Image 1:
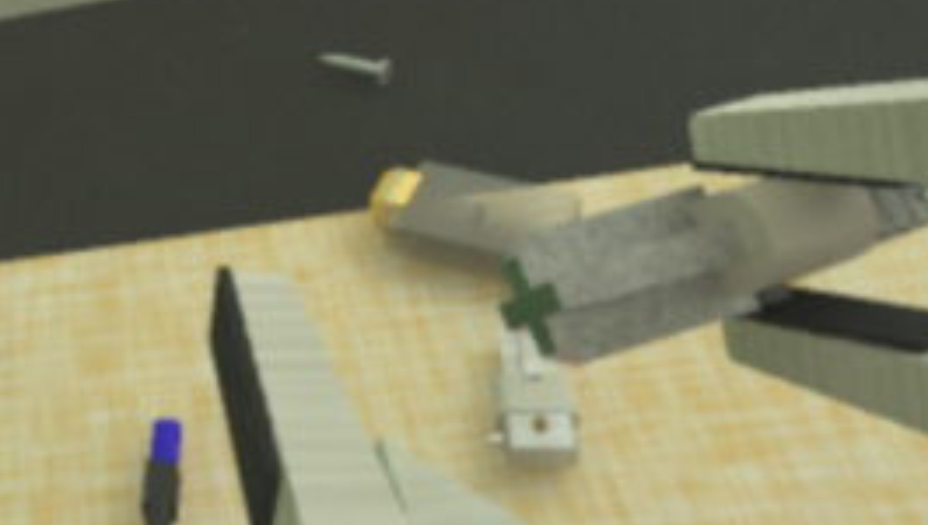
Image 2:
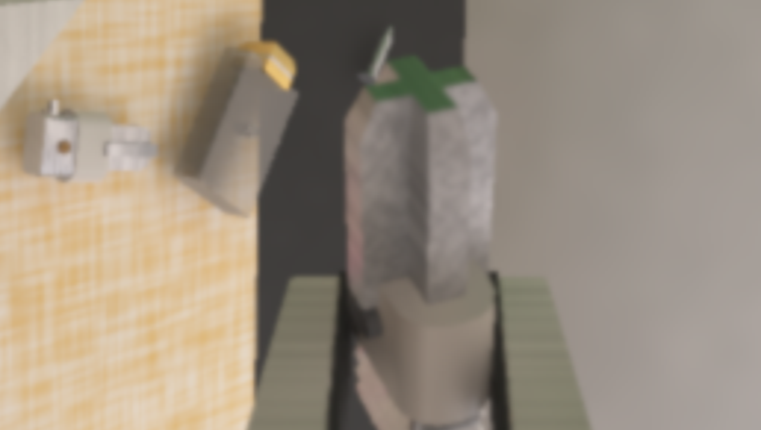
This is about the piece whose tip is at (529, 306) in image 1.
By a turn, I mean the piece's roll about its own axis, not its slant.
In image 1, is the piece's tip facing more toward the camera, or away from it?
toward
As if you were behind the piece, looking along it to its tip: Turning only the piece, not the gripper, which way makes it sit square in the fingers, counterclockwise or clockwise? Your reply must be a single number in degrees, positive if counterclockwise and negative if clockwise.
+23
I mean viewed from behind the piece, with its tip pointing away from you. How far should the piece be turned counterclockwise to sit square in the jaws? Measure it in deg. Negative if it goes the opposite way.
+23
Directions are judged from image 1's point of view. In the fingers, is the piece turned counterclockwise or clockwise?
counterclockwise
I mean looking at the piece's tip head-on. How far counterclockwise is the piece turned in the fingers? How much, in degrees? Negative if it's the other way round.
+23
